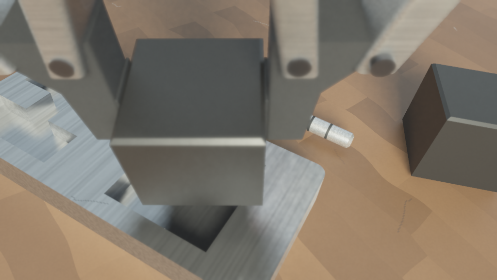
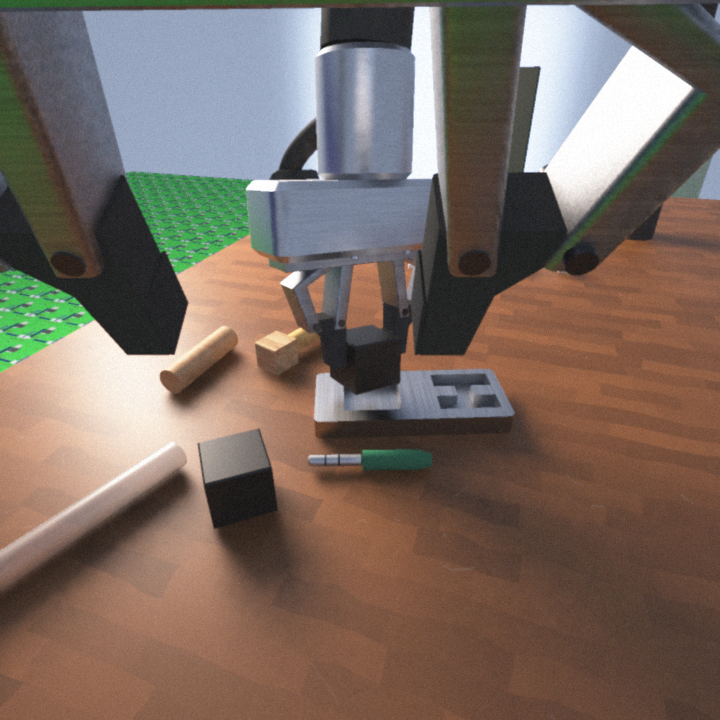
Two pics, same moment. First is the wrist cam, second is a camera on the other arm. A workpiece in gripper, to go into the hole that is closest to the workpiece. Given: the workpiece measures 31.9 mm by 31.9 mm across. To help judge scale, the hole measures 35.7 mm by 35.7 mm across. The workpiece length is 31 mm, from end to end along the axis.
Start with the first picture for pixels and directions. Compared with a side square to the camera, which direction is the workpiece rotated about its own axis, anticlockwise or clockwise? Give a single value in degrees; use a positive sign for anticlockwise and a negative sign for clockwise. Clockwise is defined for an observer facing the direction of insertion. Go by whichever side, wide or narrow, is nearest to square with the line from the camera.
-13
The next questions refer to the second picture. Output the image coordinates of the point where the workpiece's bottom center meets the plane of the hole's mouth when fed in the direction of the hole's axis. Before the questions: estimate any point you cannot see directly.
(364, 395)
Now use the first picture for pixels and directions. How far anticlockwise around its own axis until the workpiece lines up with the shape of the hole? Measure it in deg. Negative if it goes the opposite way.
-29
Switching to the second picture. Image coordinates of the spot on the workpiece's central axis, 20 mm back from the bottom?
(364, 351)
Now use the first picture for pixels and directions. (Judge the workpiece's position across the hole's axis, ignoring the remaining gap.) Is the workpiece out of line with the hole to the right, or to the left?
right
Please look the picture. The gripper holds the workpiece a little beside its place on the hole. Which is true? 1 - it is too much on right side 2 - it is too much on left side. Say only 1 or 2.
1
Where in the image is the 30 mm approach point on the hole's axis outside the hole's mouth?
(185, 106)
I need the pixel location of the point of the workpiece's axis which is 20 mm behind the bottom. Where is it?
(199, 113)
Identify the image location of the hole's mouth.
(189, 178)
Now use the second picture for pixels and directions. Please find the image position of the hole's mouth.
(371, 392)
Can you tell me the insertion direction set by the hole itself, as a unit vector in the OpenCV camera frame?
[0.01, 0.86, 0.52]
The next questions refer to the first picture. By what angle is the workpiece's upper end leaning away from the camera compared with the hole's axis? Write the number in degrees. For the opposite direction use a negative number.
-8
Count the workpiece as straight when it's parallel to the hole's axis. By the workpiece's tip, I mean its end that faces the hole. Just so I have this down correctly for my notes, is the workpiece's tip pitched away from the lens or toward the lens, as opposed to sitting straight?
Away
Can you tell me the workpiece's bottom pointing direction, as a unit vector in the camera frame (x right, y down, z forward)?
[0.01, 0.57, 0.82]
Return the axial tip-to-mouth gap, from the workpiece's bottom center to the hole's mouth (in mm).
11.0
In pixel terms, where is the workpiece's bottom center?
(206, 156)
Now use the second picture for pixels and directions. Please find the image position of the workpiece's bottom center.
(364, 381)
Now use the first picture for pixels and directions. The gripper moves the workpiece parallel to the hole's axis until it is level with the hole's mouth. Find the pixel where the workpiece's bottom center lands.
(206, 179)
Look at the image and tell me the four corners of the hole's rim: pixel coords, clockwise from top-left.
(103, 193), (176, 122), (265, 165), (205, 252)
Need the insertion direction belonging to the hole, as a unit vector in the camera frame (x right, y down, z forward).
[-0.08, 0.69, 0.72]
